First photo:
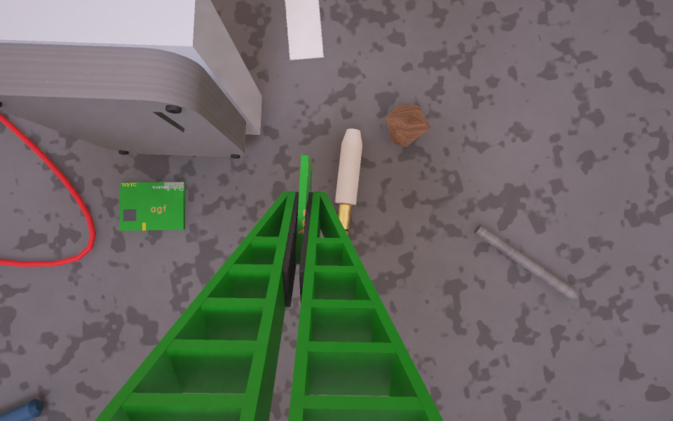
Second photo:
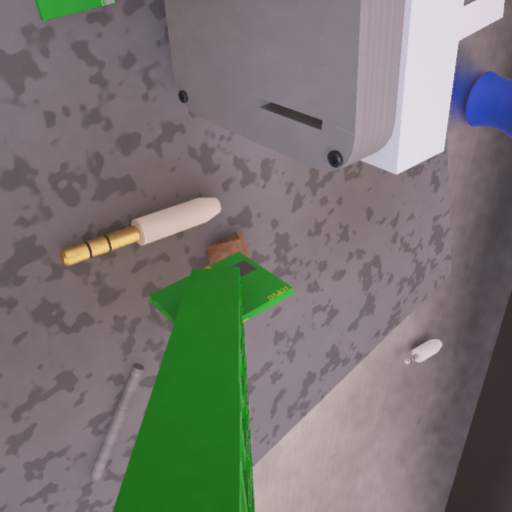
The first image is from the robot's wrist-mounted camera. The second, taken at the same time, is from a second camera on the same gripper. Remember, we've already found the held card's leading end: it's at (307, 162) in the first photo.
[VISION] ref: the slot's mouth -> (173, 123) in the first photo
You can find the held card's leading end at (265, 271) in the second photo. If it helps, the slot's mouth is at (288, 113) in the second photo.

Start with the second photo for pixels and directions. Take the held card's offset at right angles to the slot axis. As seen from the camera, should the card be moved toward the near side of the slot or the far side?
near

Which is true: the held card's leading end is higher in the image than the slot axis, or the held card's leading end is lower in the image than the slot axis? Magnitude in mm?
37 mm lower

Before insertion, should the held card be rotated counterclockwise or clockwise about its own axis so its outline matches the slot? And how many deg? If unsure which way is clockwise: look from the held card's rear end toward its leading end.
0.0 degrees

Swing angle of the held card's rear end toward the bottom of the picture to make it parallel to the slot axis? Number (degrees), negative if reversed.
0.6
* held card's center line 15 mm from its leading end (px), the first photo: (305, 208)
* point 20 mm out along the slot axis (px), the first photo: (170, 183)
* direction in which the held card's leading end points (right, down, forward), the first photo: [0.05, -1.00, 0.06]
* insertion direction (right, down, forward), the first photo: [0.03, -1.00, 0.06]
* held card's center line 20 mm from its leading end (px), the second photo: (209, 300)
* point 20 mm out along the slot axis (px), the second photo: (227, 135)
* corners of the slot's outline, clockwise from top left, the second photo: (257, 97), (322, 120), (322, 130), (258, 107)
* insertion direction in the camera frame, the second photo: [0.79, -0.36, 0.50]
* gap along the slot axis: 12 mm
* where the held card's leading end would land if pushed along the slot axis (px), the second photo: (294, 255)
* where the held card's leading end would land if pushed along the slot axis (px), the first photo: (309, 127)

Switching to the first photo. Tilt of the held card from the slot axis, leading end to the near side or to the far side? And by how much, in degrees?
0.1 degrees to the far side
